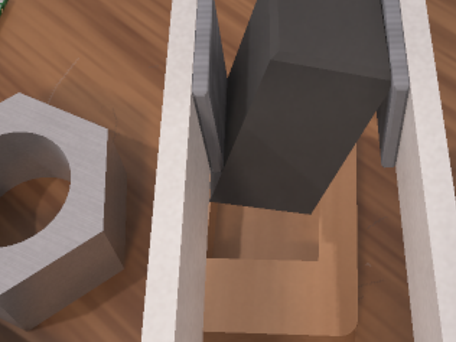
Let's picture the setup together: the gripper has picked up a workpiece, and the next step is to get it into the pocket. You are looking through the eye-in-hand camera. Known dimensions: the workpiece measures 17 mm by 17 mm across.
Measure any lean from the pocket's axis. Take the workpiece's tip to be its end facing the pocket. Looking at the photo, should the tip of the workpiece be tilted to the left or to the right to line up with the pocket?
To the right.
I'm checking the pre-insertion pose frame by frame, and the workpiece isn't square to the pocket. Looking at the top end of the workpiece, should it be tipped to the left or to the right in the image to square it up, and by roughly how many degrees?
To the left, about 19.0°
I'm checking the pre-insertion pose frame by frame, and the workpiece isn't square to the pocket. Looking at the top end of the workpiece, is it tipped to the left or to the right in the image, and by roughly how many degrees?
To the right, about 19.0°
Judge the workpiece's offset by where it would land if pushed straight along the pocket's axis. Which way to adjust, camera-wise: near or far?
Far.
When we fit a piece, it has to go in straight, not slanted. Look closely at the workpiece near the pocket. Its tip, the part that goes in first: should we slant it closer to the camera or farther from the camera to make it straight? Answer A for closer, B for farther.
B
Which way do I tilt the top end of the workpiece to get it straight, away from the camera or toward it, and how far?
Toward the camera, 3.5 degrees
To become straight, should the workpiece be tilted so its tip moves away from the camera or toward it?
It should be tilted so its tip moves away from the camera.
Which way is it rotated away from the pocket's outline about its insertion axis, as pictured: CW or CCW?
CCW
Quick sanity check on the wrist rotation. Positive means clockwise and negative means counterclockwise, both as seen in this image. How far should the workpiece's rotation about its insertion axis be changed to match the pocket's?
3.2°
